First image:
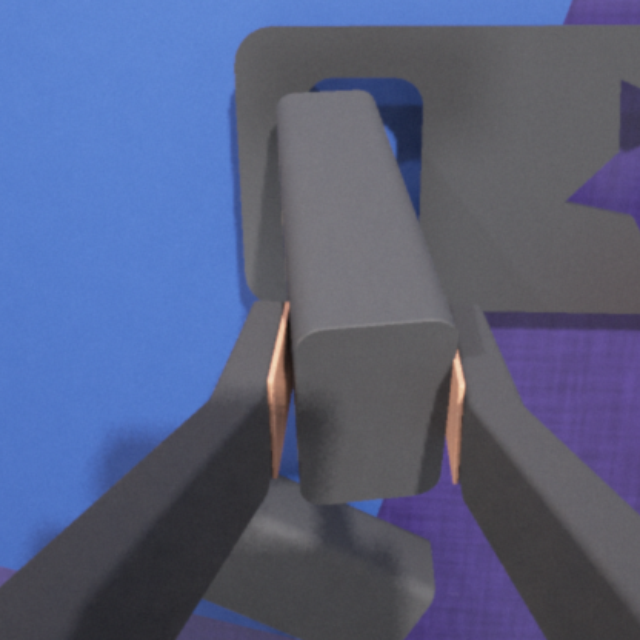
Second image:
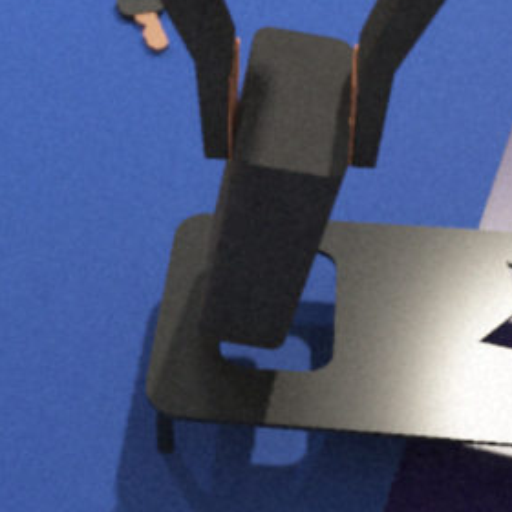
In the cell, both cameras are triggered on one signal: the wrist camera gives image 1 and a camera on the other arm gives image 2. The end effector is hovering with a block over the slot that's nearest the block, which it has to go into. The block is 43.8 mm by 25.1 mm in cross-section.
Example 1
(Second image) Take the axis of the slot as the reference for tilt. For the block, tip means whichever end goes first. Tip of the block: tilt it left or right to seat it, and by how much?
Right by 8°
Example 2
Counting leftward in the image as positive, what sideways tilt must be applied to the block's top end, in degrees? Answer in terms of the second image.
8°
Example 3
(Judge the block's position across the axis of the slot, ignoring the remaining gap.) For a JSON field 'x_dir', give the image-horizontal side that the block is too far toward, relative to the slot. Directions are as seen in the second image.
left
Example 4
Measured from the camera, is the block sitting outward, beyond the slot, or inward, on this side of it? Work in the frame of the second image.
Outward
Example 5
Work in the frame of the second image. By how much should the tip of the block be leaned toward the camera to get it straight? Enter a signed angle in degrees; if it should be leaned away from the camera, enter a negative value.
14°
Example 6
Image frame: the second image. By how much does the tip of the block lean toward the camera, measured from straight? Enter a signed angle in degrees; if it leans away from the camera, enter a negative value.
-14°
